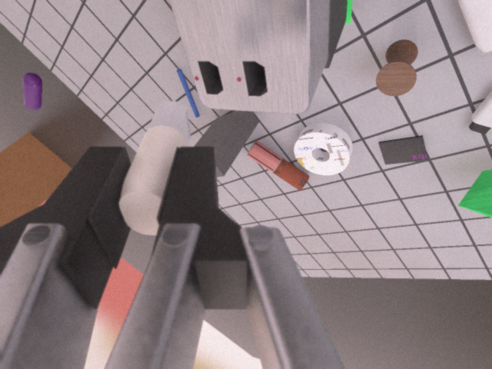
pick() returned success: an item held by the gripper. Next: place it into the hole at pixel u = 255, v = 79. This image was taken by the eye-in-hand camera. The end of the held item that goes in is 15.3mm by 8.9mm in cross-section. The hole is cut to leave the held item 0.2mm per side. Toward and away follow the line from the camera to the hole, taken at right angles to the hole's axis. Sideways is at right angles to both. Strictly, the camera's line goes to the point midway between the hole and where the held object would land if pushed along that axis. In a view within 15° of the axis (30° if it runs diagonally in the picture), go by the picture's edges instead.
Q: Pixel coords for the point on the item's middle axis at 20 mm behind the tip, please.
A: (165, 154)

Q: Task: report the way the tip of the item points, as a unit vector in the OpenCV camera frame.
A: [0.00, -0.68, 0.74]

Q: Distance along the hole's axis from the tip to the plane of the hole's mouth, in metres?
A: 0.0358 m

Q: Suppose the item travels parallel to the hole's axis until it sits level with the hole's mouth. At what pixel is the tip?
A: (216, 71)

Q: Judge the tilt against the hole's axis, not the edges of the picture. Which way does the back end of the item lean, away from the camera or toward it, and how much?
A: Toward the camera, 17 degrees.

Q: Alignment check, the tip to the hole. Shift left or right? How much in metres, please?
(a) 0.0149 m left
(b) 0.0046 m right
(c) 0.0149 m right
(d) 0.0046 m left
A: c

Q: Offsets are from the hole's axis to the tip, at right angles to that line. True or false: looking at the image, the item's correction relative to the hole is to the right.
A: True

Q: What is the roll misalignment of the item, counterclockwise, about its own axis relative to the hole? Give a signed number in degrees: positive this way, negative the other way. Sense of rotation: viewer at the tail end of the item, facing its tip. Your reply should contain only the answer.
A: -9

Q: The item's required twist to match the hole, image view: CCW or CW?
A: CCW

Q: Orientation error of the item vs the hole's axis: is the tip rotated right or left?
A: Left

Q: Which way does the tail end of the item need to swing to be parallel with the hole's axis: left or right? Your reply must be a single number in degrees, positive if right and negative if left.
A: -13
